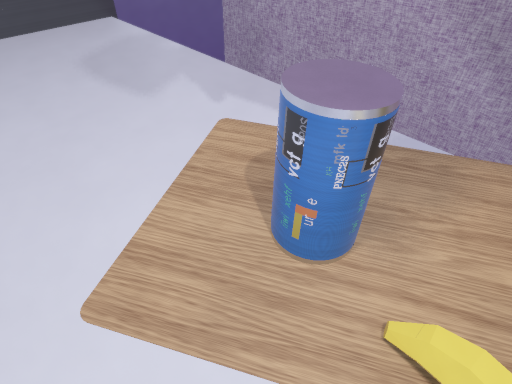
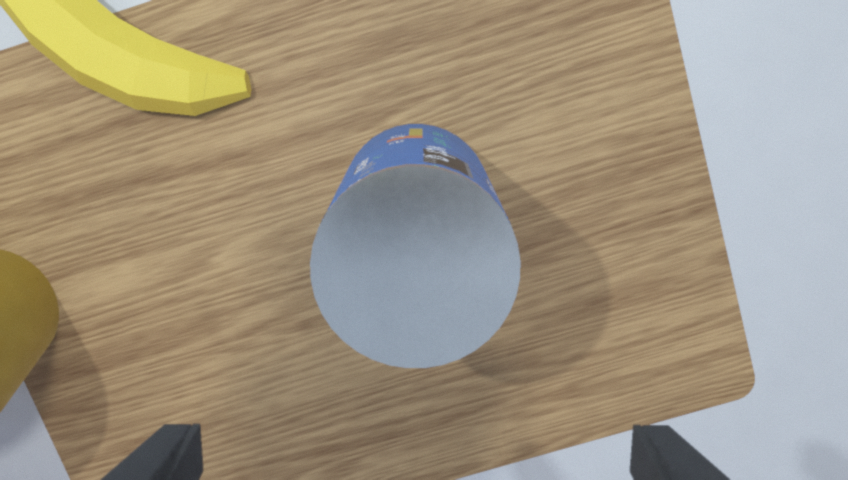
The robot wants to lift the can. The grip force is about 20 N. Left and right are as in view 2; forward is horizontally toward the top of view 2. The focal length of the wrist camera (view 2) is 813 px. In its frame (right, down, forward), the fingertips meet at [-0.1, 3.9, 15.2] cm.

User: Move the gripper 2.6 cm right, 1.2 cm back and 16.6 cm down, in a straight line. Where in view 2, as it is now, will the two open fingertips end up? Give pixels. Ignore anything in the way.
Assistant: [381, 263] and [587, 263]

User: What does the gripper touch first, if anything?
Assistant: The can

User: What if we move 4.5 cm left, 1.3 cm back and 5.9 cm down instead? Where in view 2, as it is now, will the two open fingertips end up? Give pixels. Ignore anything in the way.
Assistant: [92, 378] and [399, 379]
